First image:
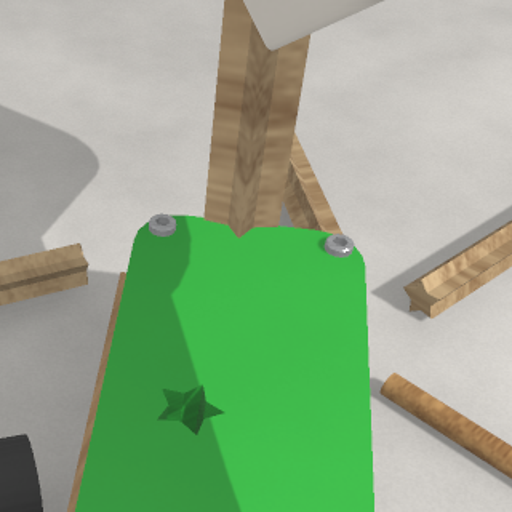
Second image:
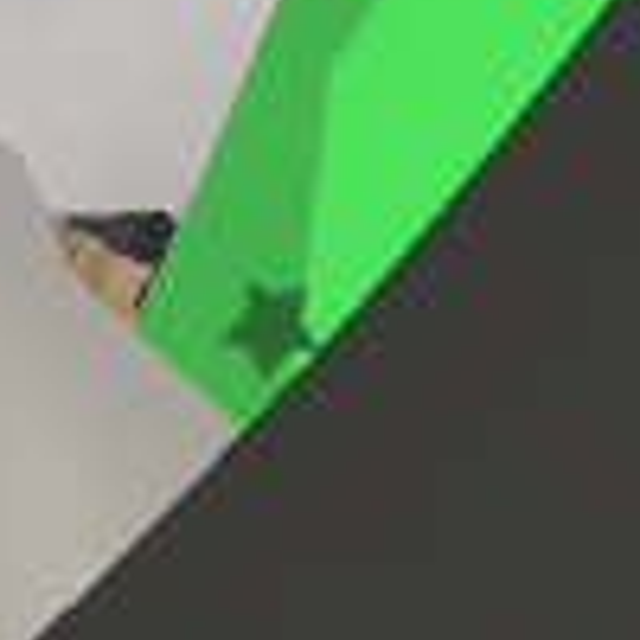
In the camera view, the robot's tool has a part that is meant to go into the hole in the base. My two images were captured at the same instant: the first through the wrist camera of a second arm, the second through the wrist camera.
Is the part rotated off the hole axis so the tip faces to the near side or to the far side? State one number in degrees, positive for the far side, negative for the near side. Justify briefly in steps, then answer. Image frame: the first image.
Tip at [241, 217]
20 mm back along its center line: [259, 84]
If it were straight, that would be at [265, 88]
The difference has a component of 3.6 px to the far side
At about 4.01 px/mm, that's 3.6 / 4.01 = 0.9 mm
Its tail end leans asin(0.9 / 20) = 3° that way, so its tip points to the near side
So: -3

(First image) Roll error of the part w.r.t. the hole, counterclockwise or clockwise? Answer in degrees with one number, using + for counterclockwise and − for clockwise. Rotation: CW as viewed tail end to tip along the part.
-20

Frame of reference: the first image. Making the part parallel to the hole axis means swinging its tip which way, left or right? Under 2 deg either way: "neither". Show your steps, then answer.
Tip at [241, 217]
20 mm back along its center line: [259, 84]
If it were straight, that would be at [265, 88]
The difference has a component of 6.9 px left
At about 7.85 px/mm, that's 6.9 / 7.85 = 0.9 mm
Its tail end leans asin(0.9 / 20) = 3° that way, so its tip points right
So: Left

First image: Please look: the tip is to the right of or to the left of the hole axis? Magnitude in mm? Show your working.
Tip at [241, 217], hole at [188, 407]
Gap along the axis ≈ 41.8 mm
Pushed straight in, it lands at [206, 408]
Its miss has a component of 17.8 px right
Scale that way ≈ 5.57 px/mm
Offset = 17.8 / 5.57 = 3.2 mm
So: 3.2 mm right
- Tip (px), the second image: [105, 297]
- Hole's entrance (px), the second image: [271, 327]
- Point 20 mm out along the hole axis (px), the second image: [186, 311]
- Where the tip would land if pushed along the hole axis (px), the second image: [296, 334]
